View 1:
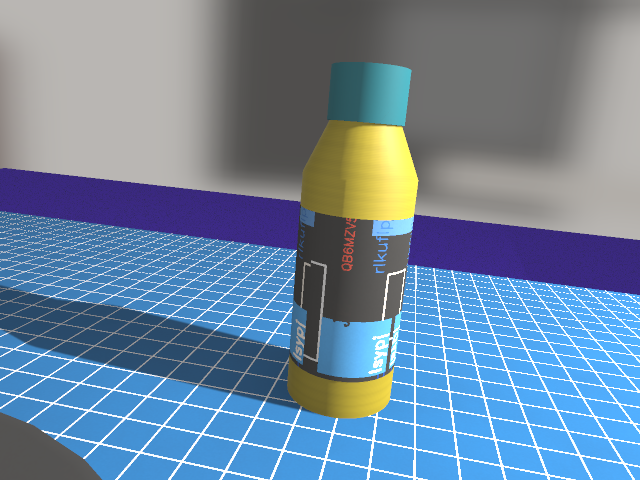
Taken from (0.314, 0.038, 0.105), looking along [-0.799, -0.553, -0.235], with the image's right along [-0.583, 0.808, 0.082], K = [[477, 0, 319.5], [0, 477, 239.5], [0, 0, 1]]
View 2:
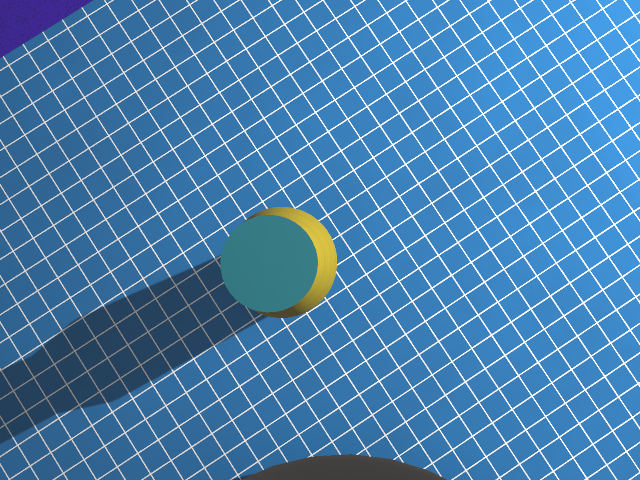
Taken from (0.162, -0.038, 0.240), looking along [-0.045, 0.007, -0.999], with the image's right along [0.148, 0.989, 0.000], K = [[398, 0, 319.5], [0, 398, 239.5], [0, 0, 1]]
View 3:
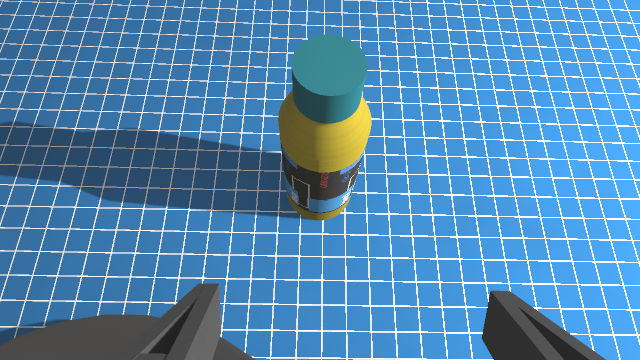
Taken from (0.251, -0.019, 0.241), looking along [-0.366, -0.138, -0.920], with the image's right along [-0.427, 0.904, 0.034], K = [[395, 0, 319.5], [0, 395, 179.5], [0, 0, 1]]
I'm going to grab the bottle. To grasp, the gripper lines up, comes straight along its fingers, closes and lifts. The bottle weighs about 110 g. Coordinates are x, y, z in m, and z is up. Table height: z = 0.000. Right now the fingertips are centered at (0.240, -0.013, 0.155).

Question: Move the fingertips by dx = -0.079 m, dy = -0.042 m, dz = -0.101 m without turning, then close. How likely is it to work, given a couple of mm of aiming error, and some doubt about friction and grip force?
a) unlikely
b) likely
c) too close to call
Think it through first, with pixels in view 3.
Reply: Open fingertips: (266, 150) and (371, 154)
Their height above the table: 0.053 m
Way in: clear.
The fingers overlap it by 0.040 m from their tips.
Width at the pads: 0.041 m
Once gripped, the pads press on it head-on.
Weight: about 110 g
Center of mass: (322, 151)
The pads can hold that.
Answer: b
